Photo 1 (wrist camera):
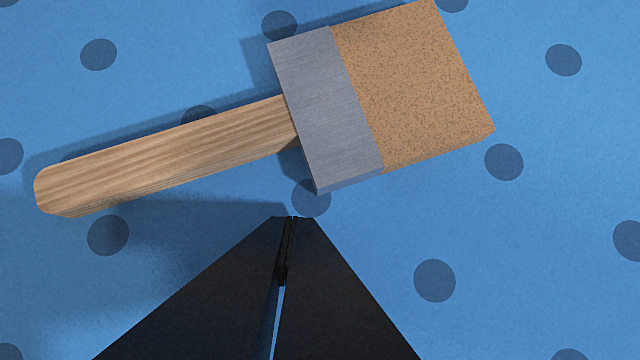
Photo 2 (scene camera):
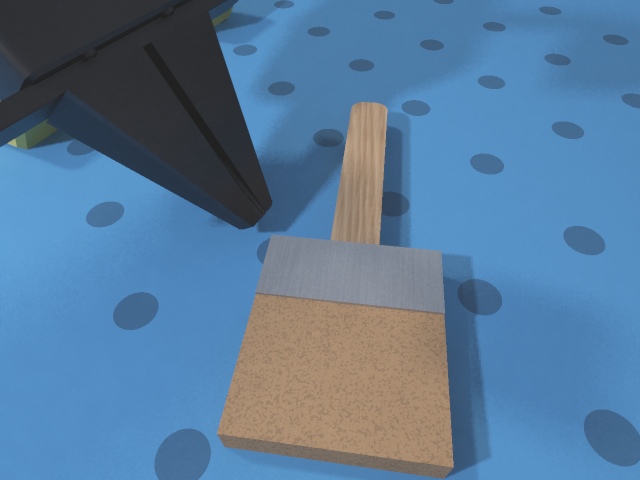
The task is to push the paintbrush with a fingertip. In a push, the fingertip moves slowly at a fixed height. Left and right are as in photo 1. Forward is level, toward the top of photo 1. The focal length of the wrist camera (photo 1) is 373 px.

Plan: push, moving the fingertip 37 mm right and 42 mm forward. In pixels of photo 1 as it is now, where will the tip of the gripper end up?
(390, 118)

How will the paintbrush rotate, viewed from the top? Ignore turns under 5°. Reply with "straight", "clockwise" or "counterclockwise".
counterclockwise

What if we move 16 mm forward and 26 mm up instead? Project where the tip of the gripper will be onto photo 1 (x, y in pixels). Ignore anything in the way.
(287, 163)
